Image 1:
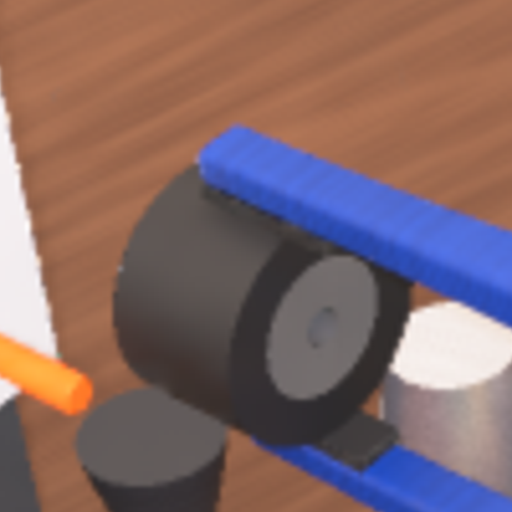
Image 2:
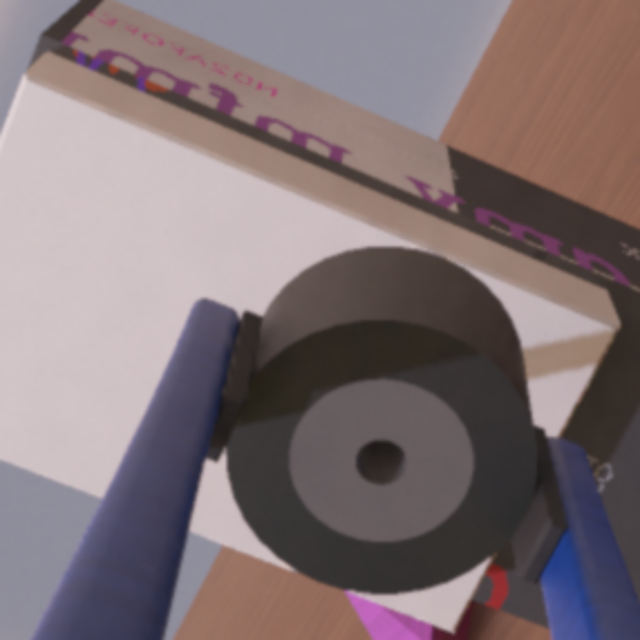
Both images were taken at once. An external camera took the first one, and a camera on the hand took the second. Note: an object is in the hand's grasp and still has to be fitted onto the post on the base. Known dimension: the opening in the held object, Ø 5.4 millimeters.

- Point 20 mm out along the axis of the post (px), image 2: (351, 637)
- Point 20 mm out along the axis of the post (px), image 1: (196, 456)
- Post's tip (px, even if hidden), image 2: (354, 537)
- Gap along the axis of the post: 1 mm
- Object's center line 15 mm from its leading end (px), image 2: (383, 433)
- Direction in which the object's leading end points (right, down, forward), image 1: [-0.77, -0.36, 0.54]
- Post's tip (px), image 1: (80, 396)
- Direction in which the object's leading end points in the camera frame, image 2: [0.02, -0.33, 0.94]
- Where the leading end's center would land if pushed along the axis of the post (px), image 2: (387, 368)
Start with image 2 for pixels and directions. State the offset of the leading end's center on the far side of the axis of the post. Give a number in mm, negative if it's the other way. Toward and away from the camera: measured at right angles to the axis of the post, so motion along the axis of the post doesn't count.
-23
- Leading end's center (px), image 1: (204, 268)
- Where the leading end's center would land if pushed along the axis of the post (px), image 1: (199, 266)
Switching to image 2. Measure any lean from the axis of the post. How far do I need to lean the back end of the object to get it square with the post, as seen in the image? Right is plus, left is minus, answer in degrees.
2°
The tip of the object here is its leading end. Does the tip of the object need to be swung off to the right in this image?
No.
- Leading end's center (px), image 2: (387, 370)
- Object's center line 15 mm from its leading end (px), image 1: (288, 310)
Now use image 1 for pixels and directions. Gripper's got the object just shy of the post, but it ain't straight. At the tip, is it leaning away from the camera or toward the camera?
Away
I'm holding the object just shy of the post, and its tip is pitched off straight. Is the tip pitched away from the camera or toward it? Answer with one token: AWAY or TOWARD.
AWAY
